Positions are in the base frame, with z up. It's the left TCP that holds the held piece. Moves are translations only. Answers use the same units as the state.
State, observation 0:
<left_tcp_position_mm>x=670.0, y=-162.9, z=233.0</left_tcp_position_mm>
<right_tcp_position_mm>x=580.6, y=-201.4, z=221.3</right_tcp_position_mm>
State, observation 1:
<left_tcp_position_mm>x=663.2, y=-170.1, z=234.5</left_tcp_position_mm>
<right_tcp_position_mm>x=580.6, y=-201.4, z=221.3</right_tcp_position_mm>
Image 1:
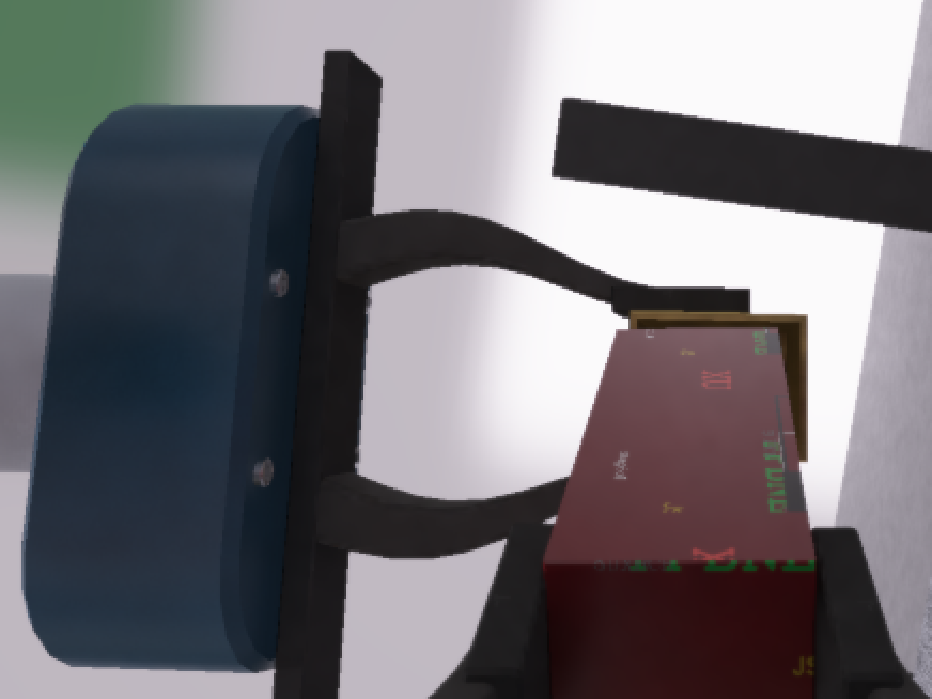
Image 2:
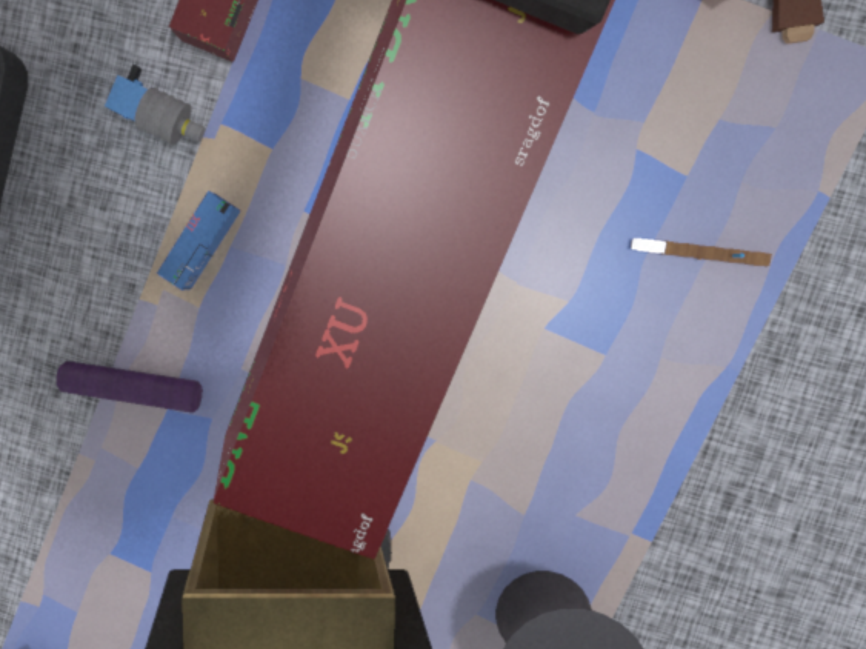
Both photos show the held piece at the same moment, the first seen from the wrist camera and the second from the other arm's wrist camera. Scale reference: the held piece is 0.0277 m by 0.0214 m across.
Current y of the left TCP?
-170.1 mm
